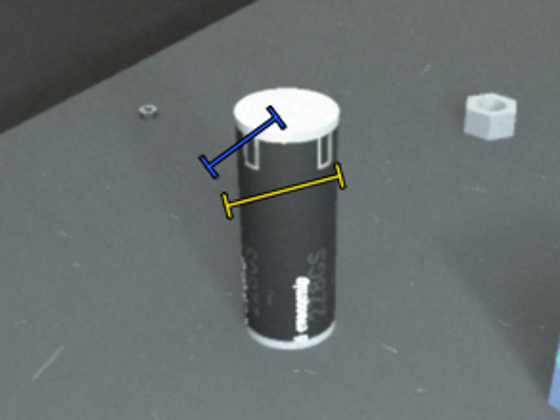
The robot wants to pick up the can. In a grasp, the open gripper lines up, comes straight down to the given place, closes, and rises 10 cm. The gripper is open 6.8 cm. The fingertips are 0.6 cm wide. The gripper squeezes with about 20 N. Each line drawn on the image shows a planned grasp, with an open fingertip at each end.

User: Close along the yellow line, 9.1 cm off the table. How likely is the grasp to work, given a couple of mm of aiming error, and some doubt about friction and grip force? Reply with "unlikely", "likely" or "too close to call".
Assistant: likely
